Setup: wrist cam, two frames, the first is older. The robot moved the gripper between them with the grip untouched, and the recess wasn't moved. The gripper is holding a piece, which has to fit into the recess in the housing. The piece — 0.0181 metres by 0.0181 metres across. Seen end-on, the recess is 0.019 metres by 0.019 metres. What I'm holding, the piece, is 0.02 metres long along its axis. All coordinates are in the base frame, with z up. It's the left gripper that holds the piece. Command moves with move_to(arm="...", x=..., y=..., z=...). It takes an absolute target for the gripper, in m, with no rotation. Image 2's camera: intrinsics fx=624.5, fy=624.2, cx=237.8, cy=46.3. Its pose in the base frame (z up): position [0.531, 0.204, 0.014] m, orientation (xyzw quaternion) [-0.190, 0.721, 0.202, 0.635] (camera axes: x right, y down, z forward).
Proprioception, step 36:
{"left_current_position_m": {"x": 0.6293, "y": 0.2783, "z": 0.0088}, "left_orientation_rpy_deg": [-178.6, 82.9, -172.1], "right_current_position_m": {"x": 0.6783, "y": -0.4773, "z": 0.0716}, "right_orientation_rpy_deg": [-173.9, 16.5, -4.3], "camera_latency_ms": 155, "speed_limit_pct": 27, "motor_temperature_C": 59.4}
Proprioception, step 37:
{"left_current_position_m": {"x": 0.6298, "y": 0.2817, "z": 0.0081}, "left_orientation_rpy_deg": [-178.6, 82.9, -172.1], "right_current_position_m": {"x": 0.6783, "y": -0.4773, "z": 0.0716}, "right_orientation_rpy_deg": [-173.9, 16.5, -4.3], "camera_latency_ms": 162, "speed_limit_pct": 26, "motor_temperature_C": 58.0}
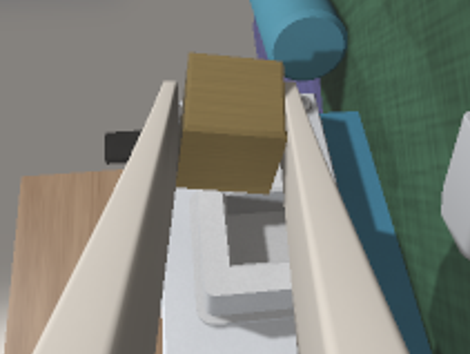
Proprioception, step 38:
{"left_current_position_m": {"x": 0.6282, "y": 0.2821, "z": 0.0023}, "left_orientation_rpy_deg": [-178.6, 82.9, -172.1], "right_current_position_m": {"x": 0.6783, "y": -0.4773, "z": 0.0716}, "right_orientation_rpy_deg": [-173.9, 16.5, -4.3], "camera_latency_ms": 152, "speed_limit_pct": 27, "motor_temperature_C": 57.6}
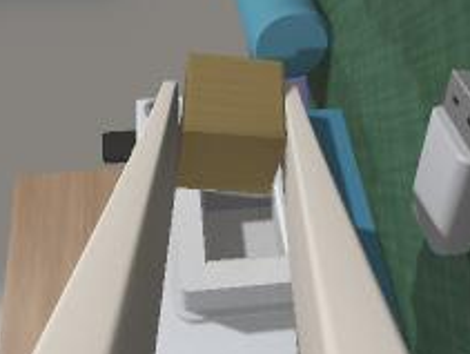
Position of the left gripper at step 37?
{"x": 0.6298, "y": 0.2817, "z": 0.0081}
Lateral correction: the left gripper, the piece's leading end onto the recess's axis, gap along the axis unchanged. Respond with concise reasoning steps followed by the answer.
Now at {"x": 0.6282, "y": 0.2821, "z": 0.0023}
Move by {"x": 0.0046, "y": -0.0012, "z": -0.0068}
x: 0.6282 + 0.0046 = 0.6328
y: 0.2821 - 0.0012 = 0.2809
z: 0.0023 - 0.0068 = -0.0045
So: move_to(arm="left", x=0.6328, y=0.2809, z=-0.0045)
